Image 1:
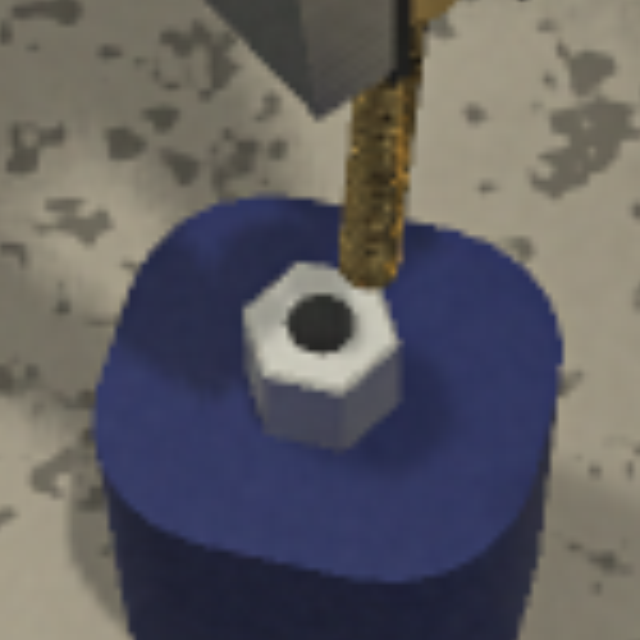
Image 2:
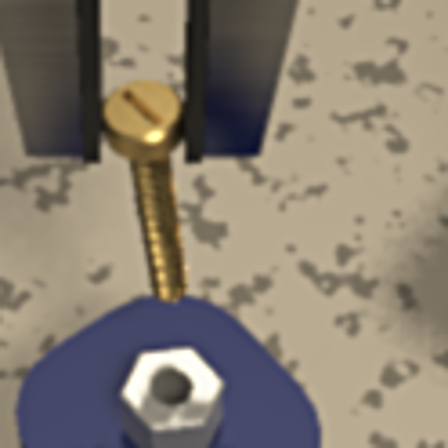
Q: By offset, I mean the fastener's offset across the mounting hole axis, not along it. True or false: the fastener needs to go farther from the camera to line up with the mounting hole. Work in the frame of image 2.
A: False

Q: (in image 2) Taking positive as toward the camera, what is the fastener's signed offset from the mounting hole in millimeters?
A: -5.0 mm

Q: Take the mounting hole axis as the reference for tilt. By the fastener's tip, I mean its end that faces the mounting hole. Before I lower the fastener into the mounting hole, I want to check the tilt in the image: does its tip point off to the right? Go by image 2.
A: Yes

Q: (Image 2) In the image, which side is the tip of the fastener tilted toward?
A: Right
